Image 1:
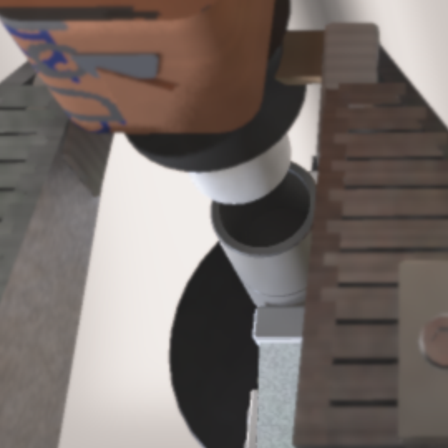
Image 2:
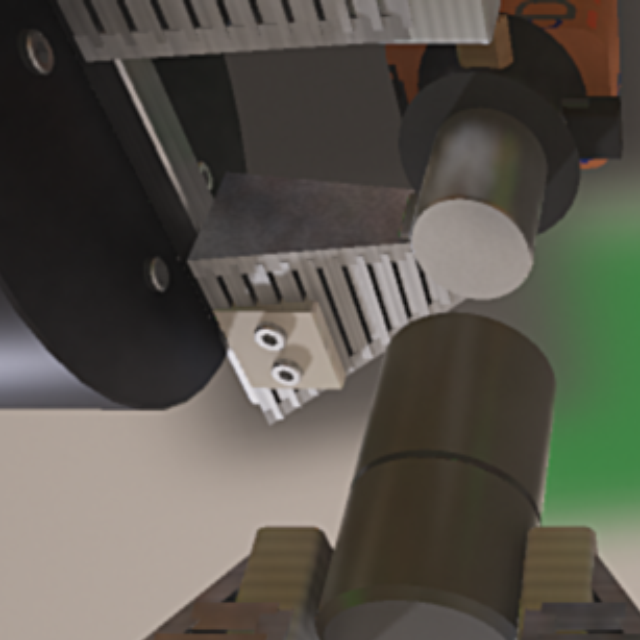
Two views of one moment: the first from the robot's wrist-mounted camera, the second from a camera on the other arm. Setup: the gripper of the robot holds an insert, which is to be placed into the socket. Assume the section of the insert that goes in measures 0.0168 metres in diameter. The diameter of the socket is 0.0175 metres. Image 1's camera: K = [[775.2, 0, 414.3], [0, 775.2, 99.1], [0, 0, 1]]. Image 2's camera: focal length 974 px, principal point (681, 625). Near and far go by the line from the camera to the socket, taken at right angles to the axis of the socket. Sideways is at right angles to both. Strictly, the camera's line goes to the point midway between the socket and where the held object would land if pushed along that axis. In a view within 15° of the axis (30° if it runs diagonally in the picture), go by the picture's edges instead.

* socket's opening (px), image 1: (264, 204)
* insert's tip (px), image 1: (241, 159)
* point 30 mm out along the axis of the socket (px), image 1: (232, 124)
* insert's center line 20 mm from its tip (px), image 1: (213, 91)
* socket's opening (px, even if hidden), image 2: (471, 378)
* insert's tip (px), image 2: (471, 251)
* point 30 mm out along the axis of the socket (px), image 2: (499, 228)
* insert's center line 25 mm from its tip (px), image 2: (494, 146)
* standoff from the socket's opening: 2.40 cm
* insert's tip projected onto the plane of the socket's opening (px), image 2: (445, 375)
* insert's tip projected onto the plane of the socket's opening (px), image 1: (265, 219)

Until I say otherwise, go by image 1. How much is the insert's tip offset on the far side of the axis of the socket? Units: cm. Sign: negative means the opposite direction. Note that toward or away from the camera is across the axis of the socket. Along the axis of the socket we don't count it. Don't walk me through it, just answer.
-0.30

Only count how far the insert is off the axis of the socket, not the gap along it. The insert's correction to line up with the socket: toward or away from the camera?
Away
